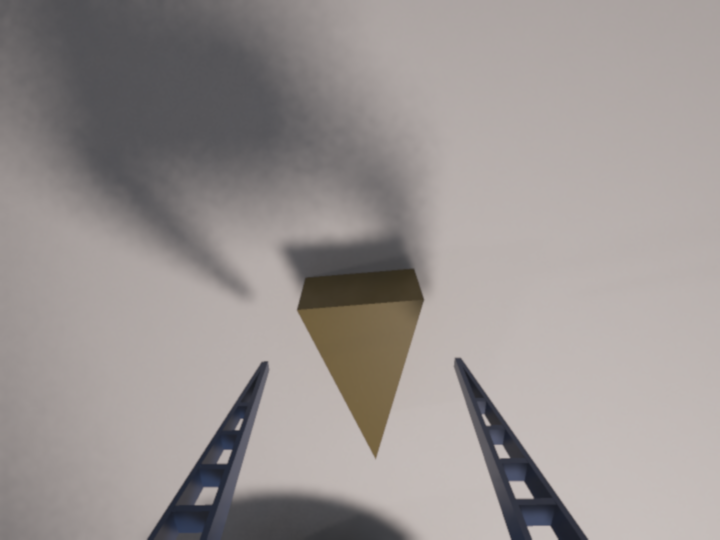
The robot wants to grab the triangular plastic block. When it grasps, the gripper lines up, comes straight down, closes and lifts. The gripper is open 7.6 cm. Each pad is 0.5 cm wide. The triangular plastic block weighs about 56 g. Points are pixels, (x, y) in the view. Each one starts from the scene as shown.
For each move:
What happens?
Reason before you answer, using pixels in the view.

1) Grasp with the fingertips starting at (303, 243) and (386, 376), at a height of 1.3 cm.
Way in: a finger hits the triangular plastic block at (384, 401).
Answer: A finger hits the triangular plastic block on the way in.

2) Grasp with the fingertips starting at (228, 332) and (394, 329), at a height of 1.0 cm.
Way in: a finger hits the triangular plastic block at (398, 350).
Answer: A finger hits the triangular plastic block on the way in.

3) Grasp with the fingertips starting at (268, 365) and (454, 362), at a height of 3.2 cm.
Way in: clear.
Between the pads: nothing. They close 0.2 cm short of it.
Answer: The fingers miss it, and close on air.
